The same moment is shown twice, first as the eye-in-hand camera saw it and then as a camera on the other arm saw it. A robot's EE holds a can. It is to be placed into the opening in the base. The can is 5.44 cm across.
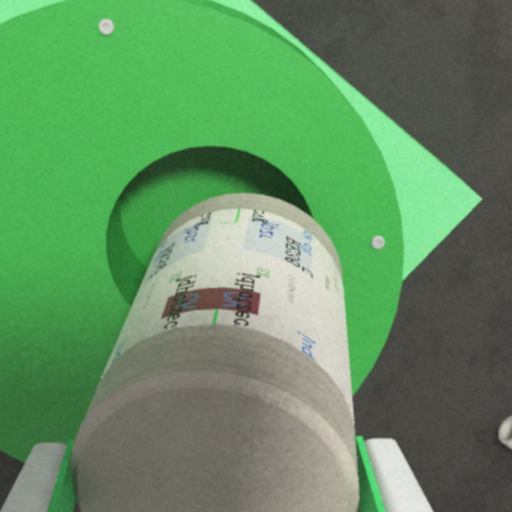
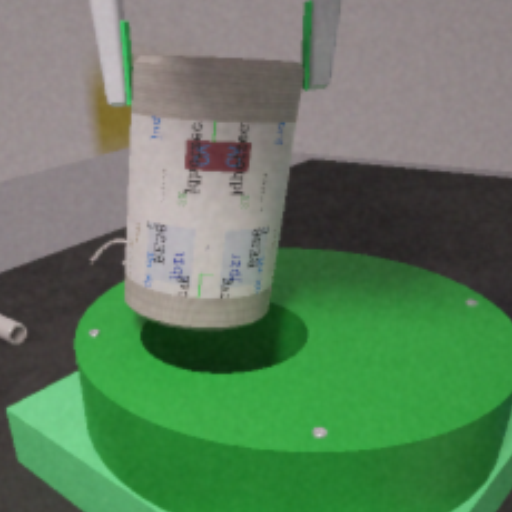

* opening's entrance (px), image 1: (211, 248)
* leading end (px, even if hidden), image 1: (246, 277)
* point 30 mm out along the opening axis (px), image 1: (210, 293)
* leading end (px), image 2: (195, 304)
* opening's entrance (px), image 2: (222, 330)
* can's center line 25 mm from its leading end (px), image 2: (201, 240)
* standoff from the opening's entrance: 8.5 mm
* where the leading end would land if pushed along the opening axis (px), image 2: (195, 324)
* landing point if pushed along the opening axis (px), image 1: (245, 266)
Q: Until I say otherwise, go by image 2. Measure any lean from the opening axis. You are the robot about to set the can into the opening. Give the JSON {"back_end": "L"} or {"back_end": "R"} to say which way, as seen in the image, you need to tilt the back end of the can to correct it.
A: {"back_end": "L"}
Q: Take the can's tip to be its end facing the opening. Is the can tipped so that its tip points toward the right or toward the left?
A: Its tip points toward the left.
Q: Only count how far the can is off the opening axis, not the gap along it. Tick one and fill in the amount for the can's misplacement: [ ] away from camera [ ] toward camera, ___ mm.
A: Away from camera, 5.9 mm
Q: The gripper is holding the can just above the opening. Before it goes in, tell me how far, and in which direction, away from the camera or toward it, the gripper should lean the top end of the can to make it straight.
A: 4 degrees, toward the camera
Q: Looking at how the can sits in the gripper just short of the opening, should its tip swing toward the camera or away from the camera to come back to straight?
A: Its tip should swing 4° away from the camera.
